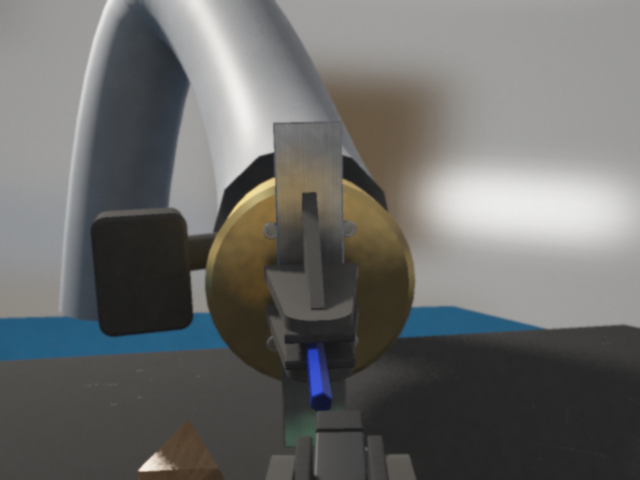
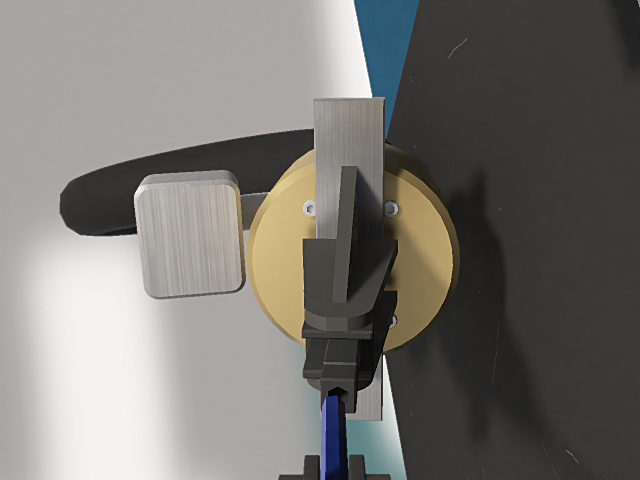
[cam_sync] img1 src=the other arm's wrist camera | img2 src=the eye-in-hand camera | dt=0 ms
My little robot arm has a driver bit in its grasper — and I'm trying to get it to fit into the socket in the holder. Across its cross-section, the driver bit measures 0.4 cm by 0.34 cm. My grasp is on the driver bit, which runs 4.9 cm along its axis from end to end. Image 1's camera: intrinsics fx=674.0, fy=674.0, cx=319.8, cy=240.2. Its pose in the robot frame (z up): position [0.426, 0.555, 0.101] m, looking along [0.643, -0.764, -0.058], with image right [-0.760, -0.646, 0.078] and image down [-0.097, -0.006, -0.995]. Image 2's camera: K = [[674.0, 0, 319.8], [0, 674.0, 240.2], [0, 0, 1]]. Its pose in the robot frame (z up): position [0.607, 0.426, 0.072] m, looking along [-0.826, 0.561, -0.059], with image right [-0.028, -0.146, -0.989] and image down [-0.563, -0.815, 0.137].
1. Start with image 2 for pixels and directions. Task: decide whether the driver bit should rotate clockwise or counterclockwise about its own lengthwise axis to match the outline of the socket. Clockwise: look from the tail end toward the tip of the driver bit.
counterclockwise
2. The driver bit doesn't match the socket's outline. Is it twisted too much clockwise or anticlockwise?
clockwise
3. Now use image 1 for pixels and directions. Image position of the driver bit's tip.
x=321, y=403
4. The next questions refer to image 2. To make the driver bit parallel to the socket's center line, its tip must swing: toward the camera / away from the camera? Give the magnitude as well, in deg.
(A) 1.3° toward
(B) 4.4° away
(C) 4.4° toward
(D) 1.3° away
C
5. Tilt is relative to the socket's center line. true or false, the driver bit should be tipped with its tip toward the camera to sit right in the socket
true
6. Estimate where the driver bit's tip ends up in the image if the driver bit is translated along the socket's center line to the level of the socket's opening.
x=336, y=382
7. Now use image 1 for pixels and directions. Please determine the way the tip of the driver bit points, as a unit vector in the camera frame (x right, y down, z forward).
[0.05, 0.16, -0.99]
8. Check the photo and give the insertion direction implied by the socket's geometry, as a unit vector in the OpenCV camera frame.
[-0.02, 0.24, -0.97]
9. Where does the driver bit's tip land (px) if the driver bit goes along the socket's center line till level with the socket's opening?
x=320, y=427
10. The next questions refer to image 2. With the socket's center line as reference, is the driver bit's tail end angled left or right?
right
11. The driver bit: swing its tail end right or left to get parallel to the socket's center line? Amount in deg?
left, 4.0°
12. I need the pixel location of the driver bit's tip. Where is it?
x=333, y=404
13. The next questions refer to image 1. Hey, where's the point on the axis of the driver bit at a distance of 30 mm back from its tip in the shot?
x=314, y=347
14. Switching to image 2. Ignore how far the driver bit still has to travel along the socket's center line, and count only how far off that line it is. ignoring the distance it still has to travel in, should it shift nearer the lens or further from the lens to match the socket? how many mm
further from the lens, 3 mm
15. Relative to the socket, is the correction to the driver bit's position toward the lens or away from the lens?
Away from the lens
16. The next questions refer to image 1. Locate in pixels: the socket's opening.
x=339, y=428
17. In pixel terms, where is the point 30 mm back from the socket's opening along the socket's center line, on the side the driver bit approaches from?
x=338, y=352
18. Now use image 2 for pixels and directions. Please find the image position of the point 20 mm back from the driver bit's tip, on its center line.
x=334, y=468
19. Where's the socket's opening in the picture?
x=338, y=397
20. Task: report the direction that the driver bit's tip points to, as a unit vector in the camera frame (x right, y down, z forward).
[0.01, -0.22, 0.98]
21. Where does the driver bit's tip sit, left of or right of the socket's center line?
left
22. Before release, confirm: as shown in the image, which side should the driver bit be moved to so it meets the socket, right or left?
Right
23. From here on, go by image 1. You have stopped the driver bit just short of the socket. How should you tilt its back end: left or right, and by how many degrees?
Right, 3.7°
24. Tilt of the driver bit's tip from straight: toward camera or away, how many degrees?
Toward, 4.6°
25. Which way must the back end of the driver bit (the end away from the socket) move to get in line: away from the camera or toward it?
Toward it
